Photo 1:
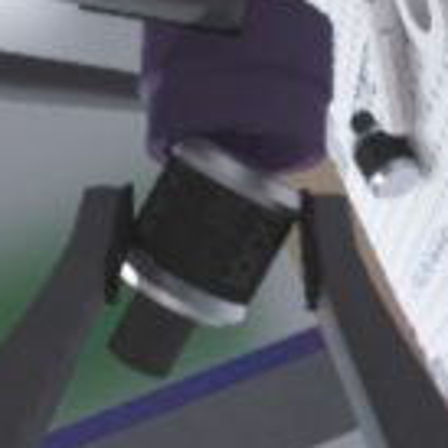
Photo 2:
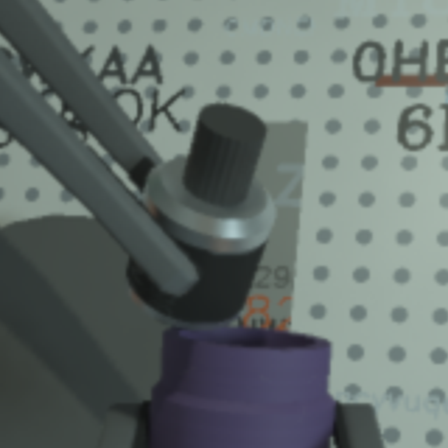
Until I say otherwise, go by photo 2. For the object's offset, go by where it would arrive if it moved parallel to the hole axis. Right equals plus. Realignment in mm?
12.1 mm
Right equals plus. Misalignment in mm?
-12.1 mm
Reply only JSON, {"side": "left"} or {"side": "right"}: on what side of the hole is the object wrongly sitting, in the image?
{"side": "left"}
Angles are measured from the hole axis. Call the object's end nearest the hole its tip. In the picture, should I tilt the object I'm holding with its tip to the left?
No
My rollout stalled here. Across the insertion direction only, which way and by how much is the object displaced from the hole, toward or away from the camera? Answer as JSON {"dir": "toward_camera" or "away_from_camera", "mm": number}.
{"dir": "away_from_camera", "mm": 4.9}
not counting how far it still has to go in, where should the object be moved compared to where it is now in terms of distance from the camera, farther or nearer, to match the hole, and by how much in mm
nearer, 4.9 mm
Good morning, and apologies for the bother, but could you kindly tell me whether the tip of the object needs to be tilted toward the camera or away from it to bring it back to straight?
Toward
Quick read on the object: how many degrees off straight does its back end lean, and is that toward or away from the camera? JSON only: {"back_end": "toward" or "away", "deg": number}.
{"back_end": "toward", "deg": 33}
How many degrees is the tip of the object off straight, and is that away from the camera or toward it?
33°, away from the camera
